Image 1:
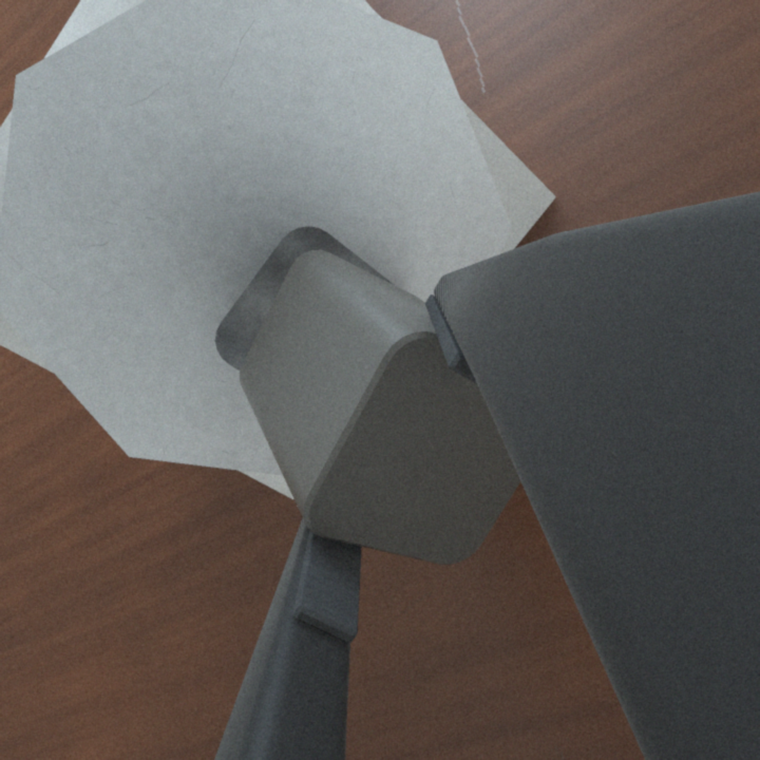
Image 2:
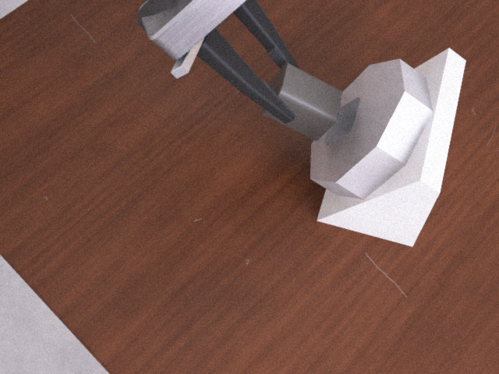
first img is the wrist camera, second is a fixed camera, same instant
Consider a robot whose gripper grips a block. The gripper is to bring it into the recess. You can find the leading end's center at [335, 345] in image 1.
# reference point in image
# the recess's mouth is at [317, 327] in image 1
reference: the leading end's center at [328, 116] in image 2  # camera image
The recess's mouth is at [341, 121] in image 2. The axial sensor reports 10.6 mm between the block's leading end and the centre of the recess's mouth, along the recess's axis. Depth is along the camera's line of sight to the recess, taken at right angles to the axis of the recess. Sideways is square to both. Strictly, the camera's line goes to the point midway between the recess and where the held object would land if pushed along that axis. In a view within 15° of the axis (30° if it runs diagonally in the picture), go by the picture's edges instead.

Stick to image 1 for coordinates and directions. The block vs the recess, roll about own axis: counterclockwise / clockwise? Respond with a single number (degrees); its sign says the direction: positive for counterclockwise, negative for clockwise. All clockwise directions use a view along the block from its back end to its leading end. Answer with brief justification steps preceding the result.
Across its leading end, its midline runs from [301, 409] to [371, 277]
Matched to the recess, that would run from [291, 405] to [381, 283]
So it's rolled about 10° counterclockwise
So: +10

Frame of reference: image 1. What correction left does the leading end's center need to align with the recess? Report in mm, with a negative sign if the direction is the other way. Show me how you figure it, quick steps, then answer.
Leading end at [335, 345], recess at [317, 327]
Gap along the axis ≈ 10.6 mm
Pushed straight in, it lands at [325, 328]
Its miss has a component of 6.6 px right
Scale that way ≈ 4.69 px/mm
Offset = 6.6 / 4.69 = 1.4 mm
So: +1.4

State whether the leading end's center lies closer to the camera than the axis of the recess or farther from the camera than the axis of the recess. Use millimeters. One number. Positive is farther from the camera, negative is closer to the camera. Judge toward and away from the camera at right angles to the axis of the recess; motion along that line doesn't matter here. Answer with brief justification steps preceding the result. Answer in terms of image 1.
Image 1: leading end at [335, 345], recess at [317, 327]
Image 2: leading end at [328, 116], recess at [341, 121]
Let g be the gap along the axis, d the offset away from image 1's camera, and s the offset to the right in image 1
s ≈ 1.4 mm
In image 1 it looks 4.8 mm out along the axis: 0.36 g + 0.93 d - 0.01 s = 4.8
In image 2 it looks 10.0 mm out along the axis: 0.92 g + 0.38 d - 0.1 s = 10.0
Solving: g = 10.6 mm, d = 1.1 mm
So: +1.1

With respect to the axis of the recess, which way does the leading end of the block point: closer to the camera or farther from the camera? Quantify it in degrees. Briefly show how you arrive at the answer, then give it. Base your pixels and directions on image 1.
If it were straight, the block would be seen about 23° from end-on
It's seen about 28° from end-on
Its back end leans 28 - 23 = 5° farther from the camera, so its leading end points closer to the camera
So: 5 degrees closer

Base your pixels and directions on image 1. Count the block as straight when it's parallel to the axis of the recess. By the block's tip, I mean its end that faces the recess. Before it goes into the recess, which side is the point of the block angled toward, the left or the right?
It's angled toward the left.

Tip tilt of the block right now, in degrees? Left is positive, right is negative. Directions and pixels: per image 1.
+5°
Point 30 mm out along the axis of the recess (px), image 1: [348, 382]
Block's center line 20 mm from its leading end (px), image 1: [372, 386]
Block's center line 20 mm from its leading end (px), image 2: [305, 104]
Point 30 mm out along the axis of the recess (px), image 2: [309, 100]
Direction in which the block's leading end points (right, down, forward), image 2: [0.88, 0.40, 0.26]
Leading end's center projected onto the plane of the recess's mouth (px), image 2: [340, 123]
